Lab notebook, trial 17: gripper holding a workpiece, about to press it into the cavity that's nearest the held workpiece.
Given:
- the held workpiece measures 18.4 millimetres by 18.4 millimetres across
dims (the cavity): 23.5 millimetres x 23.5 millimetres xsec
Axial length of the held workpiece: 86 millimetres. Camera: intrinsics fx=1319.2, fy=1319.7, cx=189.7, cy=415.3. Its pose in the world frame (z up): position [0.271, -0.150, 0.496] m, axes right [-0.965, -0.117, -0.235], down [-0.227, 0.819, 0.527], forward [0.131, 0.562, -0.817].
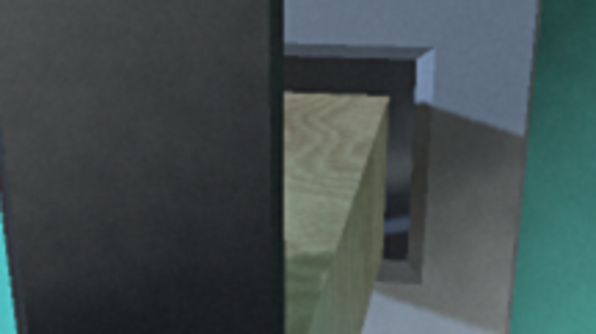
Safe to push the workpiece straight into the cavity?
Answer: Yes. It's lined up and straight, so push it straight in.
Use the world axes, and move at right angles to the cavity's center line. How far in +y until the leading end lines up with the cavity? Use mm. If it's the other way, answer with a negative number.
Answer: -0.5
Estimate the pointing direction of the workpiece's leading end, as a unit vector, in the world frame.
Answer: [0.00, 0.00, -1.00]
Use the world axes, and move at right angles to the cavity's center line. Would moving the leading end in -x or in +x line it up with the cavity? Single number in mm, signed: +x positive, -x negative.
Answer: +0.1
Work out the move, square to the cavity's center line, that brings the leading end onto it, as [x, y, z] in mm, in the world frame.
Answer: [0.1, -0.5, 0.0]
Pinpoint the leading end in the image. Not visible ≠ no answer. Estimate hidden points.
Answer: [302, 173]
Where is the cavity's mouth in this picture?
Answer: [303, 166]
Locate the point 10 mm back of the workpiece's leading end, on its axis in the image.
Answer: [286, 209]
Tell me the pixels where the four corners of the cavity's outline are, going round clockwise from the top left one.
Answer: [196, 58], [415, 65], [405, 268], [204, 255]
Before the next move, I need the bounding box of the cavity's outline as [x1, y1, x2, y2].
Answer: [196, 58, 415, 268]
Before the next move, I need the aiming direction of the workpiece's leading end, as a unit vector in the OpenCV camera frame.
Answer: [0.24, -0.53, 0.81]
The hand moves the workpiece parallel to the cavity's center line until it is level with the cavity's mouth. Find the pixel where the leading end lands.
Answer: [303, 170]
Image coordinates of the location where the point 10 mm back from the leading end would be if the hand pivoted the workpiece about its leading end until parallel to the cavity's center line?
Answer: [286, 209]
